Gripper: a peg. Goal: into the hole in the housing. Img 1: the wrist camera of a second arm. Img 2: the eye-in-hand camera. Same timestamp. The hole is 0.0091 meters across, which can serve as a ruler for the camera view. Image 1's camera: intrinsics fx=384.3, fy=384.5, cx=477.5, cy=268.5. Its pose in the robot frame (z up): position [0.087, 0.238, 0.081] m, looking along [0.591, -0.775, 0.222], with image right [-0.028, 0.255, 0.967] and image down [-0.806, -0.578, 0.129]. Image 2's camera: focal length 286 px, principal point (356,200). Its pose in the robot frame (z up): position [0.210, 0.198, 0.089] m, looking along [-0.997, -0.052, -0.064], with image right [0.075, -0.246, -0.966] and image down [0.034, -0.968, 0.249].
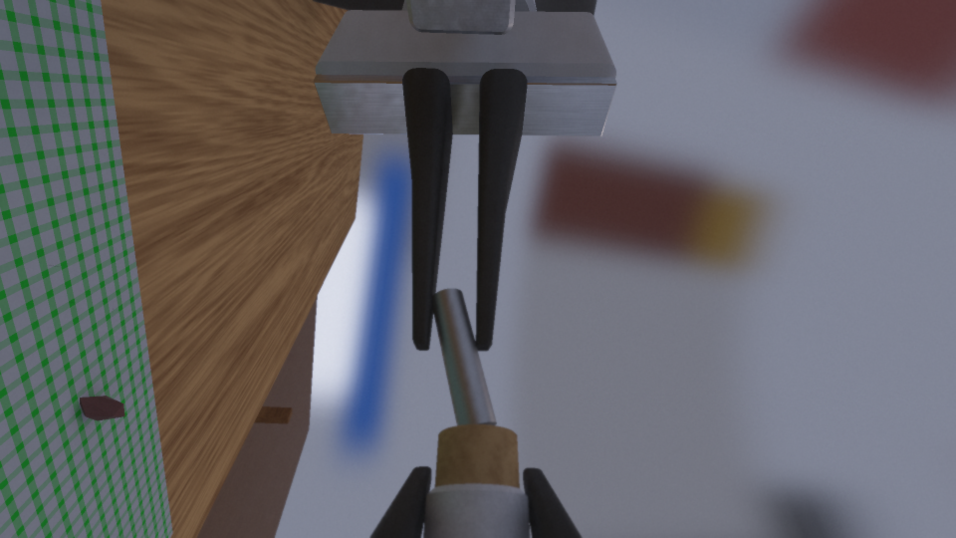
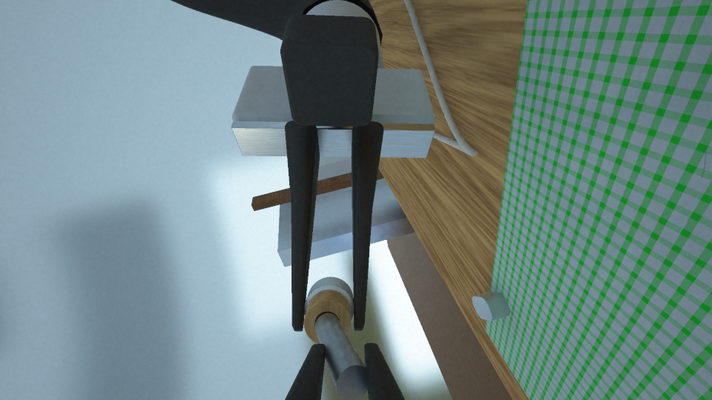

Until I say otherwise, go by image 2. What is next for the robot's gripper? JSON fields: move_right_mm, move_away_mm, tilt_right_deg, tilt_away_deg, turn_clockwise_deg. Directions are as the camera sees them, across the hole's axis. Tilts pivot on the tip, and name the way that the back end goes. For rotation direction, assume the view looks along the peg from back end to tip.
{"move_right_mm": 0.0, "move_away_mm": 0.1, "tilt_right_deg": -14, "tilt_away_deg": 5, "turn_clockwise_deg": 0}
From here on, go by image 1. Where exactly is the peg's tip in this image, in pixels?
(477,428)
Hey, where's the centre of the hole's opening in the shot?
(477,434)
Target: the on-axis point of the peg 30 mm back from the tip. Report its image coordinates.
(450,310)
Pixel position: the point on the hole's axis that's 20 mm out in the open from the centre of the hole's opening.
(478,349)
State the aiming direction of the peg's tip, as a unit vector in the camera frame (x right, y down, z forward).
[0.24, 0.80, -0.54]
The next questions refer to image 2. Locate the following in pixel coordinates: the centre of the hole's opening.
(327,323)
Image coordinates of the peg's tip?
(327,325)
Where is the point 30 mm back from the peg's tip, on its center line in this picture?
(349,373)
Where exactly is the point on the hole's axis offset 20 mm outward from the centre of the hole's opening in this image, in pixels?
(322,355)
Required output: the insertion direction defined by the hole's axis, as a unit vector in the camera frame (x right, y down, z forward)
[-0.04, -0.04, 1.00]
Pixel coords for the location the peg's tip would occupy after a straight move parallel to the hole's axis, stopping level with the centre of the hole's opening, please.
(327,323)
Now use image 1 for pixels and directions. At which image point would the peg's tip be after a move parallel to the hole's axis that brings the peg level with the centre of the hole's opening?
(477,434)
